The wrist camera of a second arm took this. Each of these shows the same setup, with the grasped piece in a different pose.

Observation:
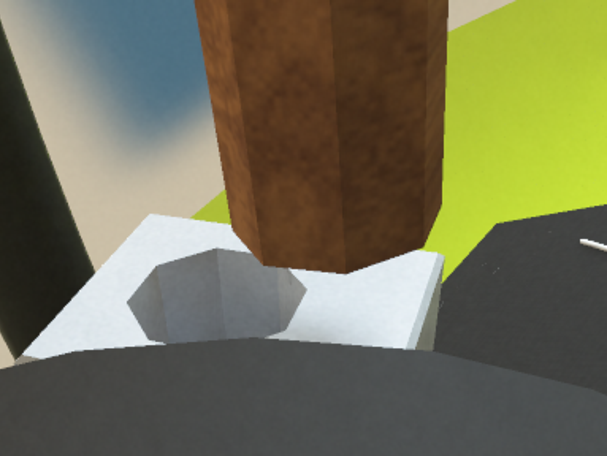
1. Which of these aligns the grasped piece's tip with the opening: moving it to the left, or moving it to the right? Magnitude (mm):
left, 13 mm

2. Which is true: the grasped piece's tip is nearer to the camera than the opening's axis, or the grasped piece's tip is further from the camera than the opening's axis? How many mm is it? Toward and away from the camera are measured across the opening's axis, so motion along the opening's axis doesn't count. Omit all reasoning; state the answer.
nearer, 5 mm
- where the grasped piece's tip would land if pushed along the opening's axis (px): x=334, y=319
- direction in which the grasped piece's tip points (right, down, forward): [0.13, 0.76, 0.64]

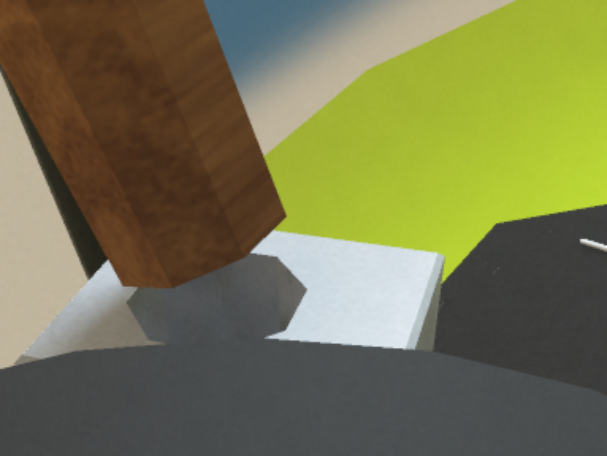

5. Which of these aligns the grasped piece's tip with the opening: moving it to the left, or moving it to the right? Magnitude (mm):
right, 1 mm

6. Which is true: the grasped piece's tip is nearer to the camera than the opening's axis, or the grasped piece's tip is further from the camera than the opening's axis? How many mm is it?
further, 1 mm
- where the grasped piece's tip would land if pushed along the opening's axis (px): x=207, y=289
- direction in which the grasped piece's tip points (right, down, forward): [0.36, 0.76, 0.53]

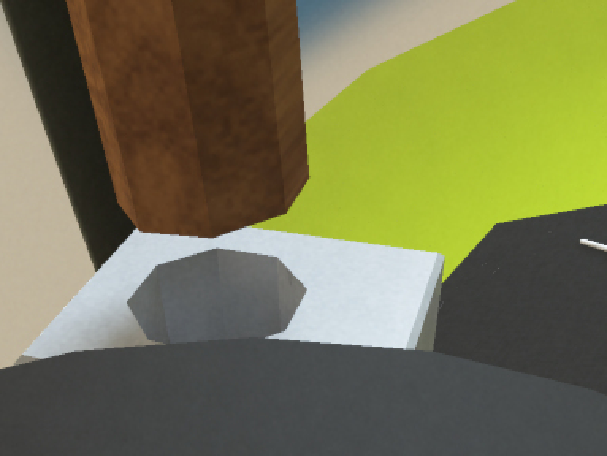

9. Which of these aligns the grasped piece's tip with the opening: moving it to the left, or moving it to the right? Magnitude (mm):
left, 1 mm

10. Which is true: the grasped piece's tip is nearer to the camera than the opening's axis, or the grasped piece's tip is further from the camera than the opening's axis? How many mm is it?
further, 2 mm
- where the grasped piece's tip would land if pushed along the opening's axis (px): x=223, y=286
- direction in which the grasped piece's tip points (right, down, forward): [0.12, 0.76, 0.64]

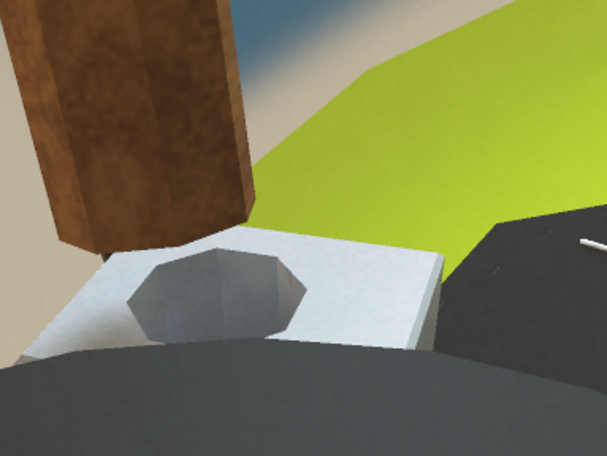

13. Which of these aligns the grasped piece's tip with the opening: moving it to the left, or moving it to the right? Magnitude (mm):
right, 5 mm

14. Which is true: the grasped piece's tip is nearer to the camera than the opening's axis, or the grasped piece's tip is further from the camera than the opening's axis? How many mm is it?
nearer, 2 mm
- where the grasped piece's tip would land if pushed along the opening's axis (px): x=175, y=313
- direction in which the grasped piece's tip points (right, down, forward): [0.13, 0.87, 0.47]

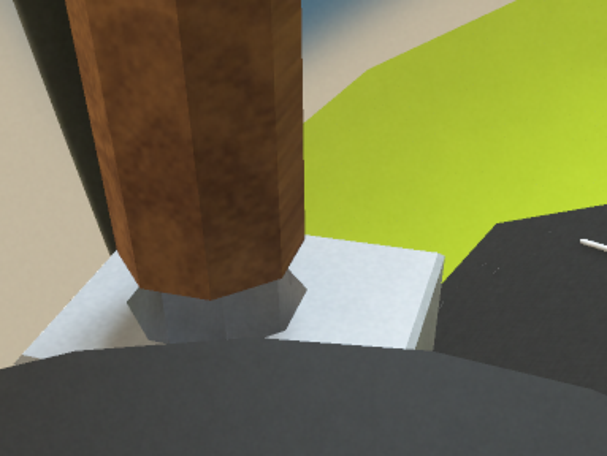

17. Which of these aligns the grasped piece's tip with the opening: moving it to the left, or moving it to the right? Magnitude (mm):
0 mm

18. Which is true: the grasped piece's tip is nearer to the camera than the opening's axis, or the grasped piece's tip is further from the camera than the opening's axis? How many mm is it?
0 mm
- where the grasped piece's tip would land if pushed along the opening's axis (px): x=216, y=295
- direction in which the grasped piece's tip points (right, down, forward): [0.06, 0.75, 0.66]

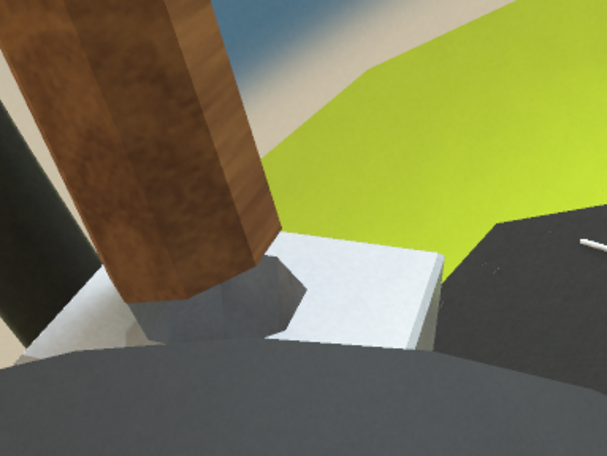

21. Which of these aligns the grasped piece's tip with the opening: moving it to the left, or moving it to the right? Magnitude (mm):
right, 2 mm

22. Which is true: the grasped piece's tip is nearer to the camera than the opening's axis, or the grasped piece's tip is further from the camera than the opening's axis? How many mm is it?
further, 1 mm
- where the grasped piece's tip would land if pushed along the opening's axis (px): x=199, y=290
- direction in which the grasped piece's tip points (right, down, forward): [0.30, 0.78, 0.55]

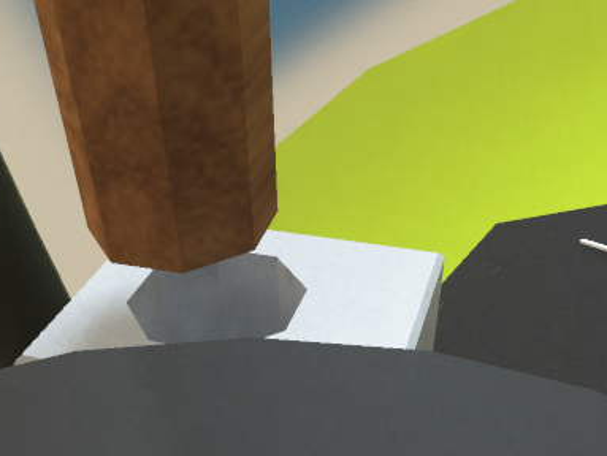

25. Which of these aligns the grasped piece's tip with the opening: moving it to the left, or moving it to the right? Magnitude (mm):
right, 3 mm

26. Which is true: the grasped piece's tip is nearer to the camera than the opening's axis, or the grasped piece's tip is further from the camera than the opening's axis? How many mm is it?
further, 1 mm
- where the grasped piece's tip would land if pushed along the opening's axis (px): x=192, y=292
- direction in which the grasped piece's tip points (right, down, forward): [0.06, 0.74, 0.67]

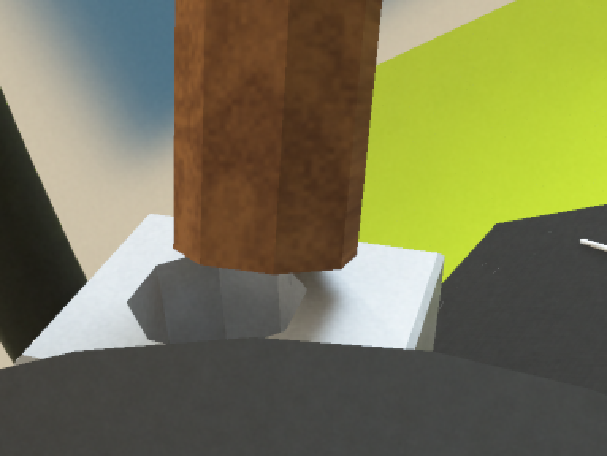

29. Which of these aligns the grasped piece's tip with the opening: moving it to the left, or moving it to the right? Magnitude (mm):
left, 6 mm

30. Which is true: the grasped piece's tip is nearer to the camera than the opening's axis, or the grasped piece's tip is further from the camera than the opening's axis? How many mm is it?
further, 1 mm
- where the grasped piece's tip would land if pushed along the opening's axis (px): x=267, y=288
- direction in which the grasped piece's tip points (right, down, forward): [-0.05, 0.93, 0.37]
